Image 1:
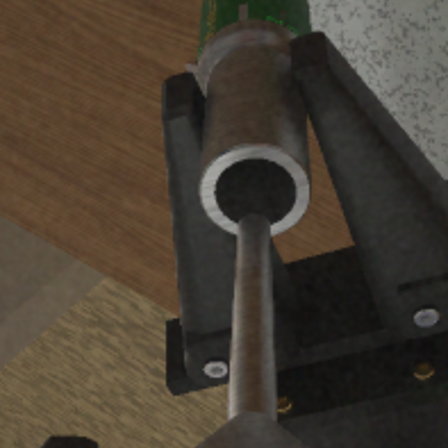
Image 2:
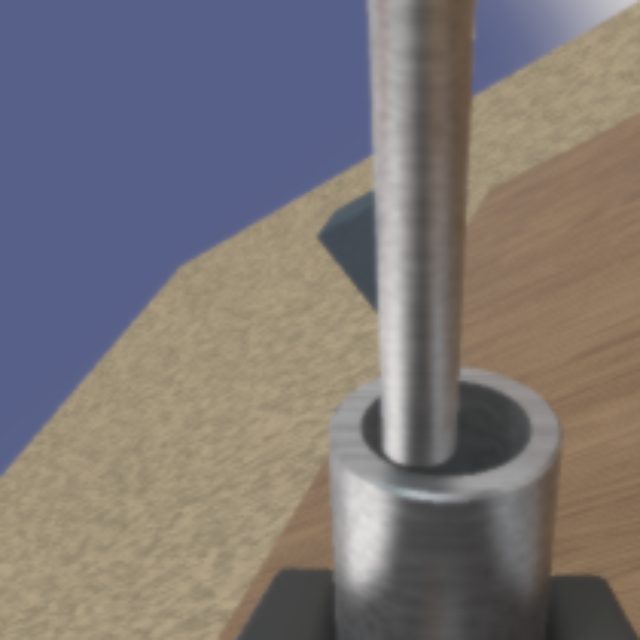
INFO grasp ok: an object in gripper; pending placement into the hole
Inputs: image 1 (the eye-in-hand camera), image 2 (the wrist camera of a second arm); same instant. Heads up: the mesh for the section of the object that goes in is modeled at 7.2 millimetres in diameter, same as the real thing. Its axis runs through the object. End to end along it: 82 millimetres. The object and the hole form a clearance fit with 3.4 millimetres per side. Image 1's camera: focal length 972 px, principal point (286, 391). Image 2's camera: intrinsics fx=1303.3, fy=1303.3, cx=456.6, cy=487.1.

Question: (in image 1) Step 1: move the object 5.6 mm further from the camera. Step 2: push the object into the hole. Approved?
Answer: No. That move goes the wrong way. Move the object 5.6 mm nearer to the camera. Then guide it straight in.
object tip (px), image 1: (254, 226)
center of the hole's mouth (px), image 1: (255, 193)
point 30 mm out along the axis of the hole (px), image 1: (255, 309)
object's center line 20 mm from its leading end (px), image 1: (253, 302)
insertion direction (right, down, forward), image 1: [-0.02, -0.72, 0.70]
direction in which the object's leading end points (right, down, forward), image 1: [-0.02, -0.72, 0.70]
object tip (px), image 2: (419, 444)
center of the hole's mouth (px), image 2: (446, 425)
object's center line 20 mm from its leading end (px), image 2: (420, 206)
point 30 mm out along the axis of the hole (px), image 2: (455, 61)
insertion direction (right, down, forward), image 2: [-0.03, 0.80, 0.60]
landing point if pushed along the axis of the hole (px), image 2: (419, 462)
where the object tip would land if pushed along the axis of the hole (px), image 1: (254, 221)
